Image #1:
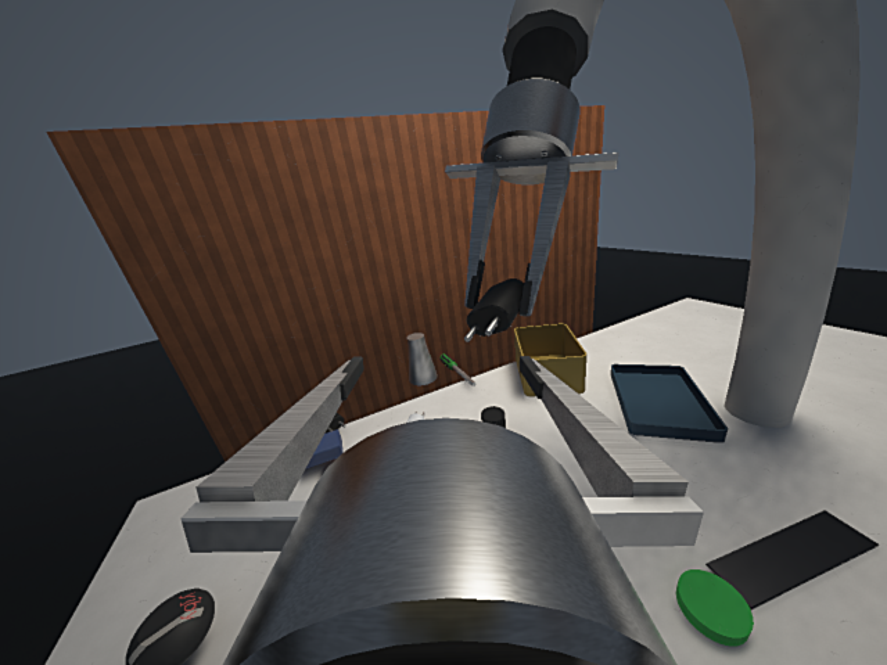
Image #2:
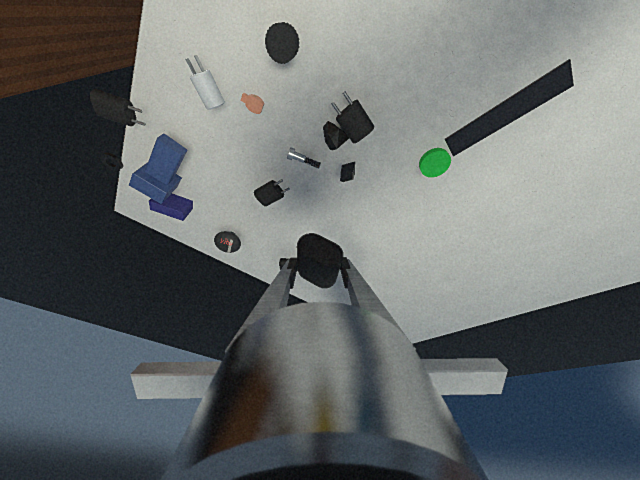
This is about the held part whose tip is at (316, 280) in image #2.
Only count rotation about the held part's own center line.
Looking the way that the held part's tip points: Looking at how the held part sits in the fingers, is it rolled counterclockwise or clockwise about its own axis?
clockwise

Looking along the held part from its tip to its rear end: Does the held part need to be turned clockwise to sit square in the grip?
yes

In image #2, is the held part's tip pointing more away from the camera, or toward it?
away
